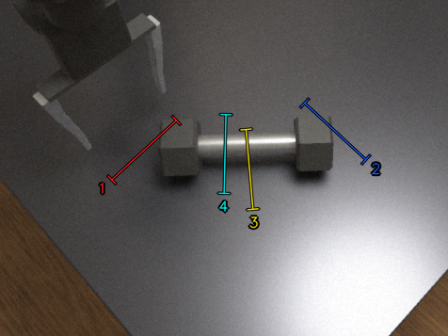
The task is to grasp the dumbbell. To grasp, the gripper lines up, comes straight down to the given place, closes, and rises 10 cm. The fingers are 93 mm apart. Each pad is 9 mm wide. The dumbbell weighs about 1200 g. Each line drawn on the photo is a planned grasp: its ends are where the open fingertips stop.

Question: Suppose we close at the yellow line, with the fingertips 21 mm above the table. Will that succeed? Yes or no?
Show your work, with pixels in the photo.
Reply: Open fingertips: (246, 129) and (252, 209)
Way in: clear.
The fingers overlap it by 19 mm from their tips.
Width at the pads: 23 mm
Once gripped, the pads press on it head-on.
Weight: about 1200 g
Center of mass: (247, 144), 1 mm horizontally from the middle of where it's gripped
The pads can hold that.
Answer: Yes
